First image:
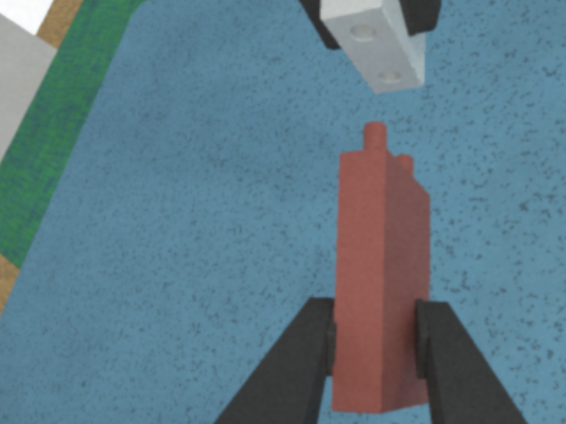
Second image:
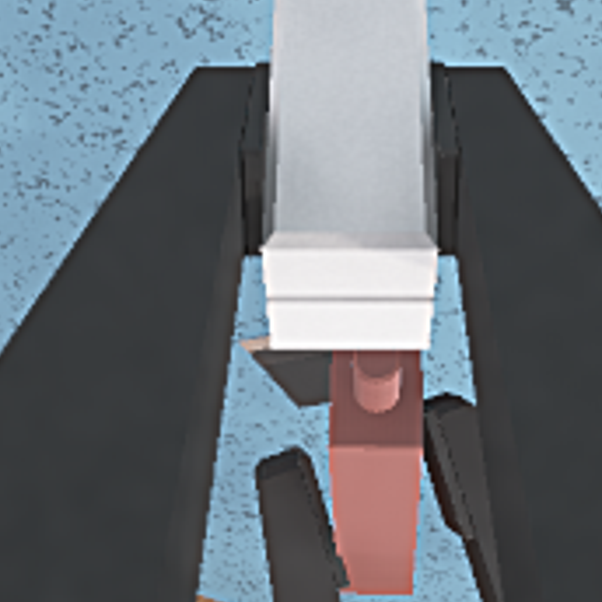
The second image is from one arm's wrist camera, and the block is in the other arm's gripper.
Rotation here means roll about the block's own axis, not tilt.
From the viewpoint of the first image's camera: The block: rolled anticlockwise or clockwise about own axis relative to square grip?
Anticlockwise
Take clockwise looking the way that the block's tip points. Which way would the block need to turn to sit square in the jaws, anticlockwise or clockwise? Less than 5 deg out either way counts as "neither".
Clockwise
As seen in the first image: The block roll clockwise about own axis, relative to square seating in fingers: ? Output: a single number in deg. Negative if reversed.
-23
